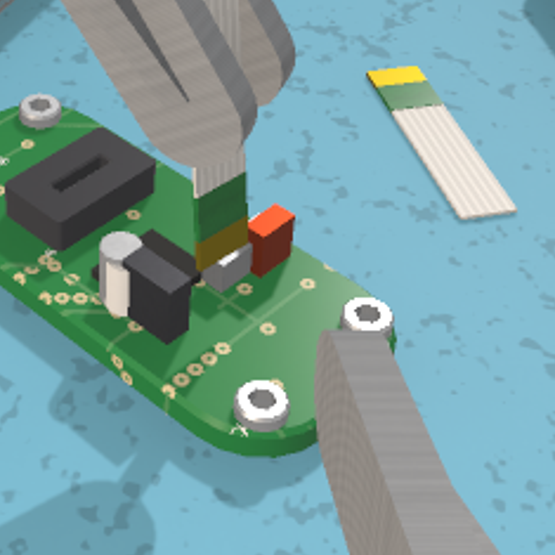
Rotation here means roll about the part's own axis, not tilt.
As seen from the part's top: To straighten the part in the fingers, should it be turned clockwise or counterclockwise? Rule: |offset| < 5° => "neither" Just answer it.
Counterclockwise
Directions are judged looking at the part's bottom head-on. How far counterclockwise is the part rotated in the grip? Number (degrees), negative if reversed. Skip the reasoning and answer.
21
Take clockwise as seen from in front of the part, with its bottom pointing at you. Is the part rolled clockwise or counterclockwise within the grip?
Counterclockwise
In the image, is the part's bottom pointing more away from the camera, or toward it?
Away
